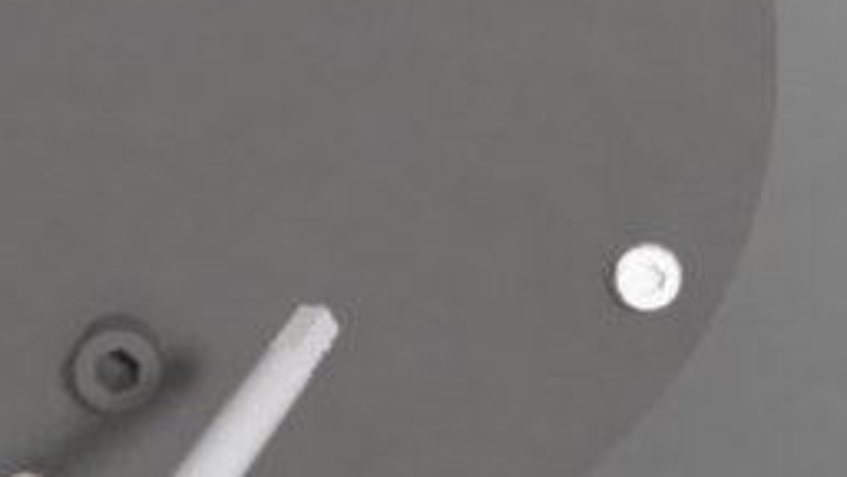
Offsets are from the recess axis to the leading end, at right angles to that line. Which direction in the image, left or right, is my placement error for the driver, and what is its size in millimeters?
Right, 17.2 mm
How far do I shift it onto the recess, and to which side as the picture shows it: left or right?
17.2 mm to the left
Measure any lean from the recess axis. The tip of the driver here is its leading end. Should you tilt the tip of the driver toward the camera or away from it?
away
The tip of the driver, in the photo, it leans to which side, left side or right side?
right
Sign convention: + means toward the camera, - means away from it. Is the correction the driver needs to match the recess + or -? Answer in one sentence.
The correction is -.
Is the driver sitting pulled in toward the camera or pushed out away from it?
Pulled in toward the camera, 14.2 mm.
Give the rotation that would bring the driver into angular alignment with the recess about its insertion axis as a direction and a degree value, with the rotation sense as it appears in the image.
anticlockwise 20 deg
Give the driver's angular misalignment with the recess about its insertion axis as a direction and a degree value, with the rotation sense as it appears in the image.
clockwise 20 deg
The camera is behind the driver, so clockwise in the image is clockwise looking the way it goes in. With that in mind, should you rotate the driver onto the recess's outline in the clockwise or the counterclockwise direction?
Rotate it in the counterclockwise direction.
